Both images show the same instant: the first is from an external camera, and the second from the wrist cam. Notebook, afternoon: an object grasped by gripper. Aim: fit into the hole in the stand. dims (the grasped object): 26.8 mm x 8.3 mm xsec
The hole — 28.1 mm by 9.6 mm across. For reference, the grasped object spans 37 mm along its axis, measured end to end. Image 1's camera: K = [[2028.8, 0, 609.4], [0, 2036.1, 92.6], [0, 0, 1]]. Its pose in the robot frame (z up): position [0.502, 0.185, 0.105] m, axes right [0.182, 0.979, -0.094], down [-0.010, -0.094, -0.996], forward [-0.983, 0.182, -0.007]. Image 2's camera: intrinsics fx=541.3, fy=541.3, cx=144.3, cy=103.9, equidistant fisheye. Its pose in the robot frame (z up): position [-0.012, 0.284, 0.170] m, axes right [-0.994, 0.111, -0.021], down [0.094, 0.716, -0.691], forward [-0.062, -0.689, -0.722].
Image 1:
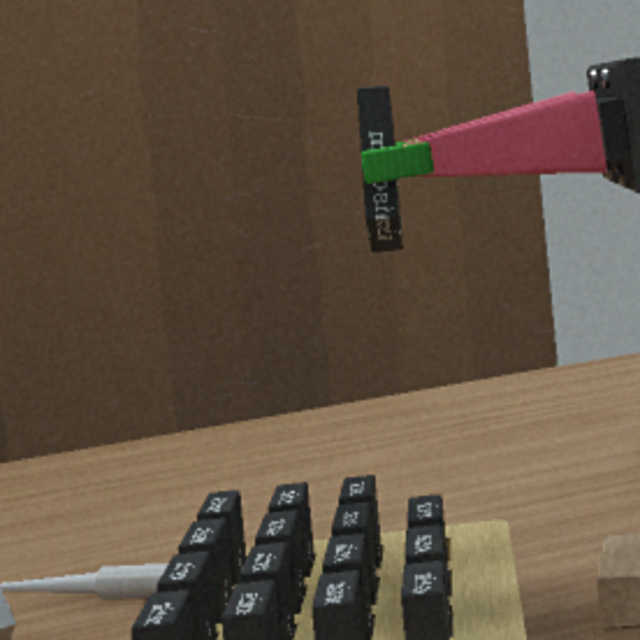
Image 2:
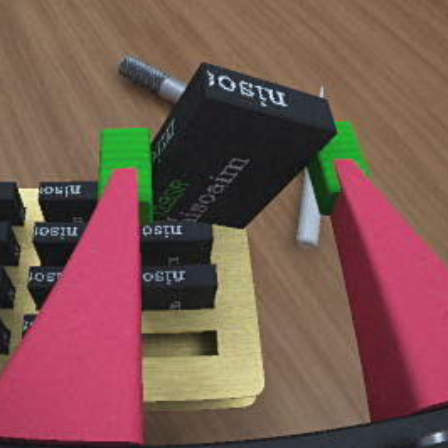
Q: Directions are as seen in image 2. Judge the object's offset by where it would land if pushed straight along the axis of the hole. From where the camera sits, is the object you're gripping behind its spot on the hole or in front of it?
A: Behind
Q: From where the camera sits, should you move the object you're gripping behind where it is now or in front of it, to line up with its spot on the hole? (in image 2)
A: In front
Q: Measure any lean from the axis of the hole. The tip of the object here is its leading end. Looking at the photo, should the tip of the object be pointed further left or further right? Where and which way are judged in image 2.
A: It should be pointed further right.
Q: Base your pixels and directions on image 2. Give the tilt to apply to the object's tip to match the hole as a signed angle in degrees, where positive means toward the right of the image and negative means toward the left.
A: +22°
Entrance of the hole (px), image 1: (432,550)
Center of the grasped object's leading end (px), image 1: (384,236)
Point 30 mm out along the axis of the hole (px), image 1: (421,435)
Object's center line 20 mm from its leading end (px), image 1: (379,163)
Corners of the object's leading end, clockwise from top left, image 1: (367,221), (396,218), (401,250), (373,252)
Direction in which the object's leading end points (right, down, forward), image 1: [0.11, 0.92, -0.38]
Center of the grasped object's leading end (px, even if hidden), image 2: (186,205)
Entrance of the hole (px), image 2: (177,344)
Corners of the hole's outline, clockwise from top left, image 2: (136,332), (216,329), (218,355), (136,358)
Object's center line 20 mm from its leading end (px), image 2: (229,152)
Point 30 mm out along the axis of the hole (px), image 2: (180,313)
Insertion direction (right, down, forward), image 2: [0.02, 0.69, 0.72]
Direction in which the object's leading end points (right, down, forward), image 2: [-0.36, 0.64, 0.68]
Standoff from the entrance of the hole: 82 mm
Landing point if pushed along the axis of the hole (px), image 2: (176,332)
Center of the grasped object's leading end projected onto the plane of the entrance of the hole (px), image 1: (415,552)
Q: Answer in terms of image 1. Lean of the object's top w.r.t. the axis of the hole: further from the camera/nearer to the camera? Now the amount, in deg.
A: 22° further
